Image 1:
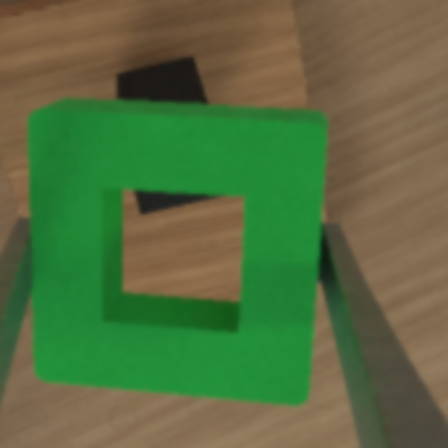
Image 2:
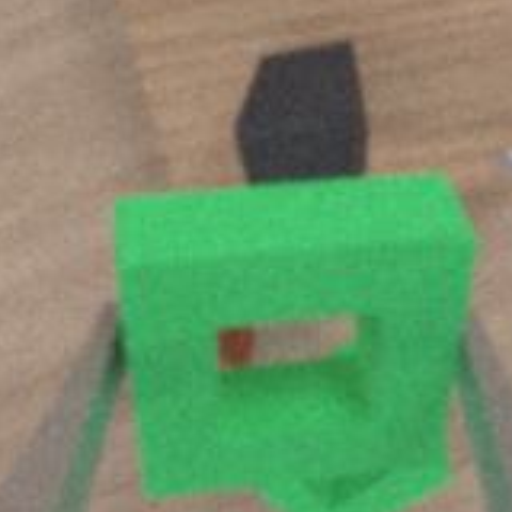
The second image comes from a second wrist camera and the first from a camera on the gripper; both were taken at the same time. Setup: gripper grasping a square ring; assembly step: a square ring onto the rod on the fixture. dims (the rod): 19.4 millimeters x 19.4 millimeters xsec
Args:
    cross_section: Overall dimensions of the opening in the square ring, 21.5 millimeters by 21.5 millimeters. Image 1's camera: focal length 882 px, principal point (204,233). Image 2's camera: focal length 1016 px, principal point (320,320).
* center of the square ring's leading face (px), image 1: (186,236)
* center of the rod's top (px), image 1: (175,168)
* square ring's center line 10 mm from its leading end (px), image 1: (175,253)
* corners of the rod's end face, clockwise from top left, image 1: (130,142), (204,125), (218,192), (147,209)
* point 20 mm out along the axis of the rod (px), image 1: (182,209)
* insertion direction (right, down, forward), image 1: [-0.10, -0.45, 0.89]
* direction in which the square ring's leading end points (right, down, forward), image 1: [0.15, -0.27, 0.95]
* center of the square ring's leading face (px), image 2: (283,309)
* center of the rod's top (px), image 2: (298,177)
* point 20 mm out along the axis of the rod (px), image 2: (288,229)
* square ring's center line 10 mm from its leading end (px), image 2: (294,358)
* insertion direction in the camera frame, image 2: [0.06, -0.53, 0.85]
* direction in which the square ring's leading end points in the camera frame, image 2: [-0.18, -0.68, 0.71]
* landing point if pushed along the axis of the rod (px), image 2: (303,196)
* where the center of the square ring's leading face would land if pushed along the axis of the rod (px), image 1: (171,151)
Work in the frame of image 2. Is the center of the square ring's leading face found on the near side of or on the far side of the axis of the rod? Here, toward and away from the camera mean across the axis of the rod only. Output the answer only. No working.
far side
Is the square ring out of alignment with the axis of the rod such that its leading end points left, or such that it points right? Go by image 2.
left
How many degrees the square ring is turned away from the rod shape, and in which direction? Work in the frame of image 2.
13° clockwise
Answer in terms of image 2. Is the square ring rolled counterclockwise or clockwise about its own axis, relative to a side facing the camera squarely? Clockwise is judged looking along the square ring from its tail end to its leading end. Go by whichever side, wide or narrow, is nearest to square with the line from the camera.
clockwise
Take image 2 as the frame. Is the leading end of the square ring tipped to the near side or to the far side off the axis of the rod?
near side
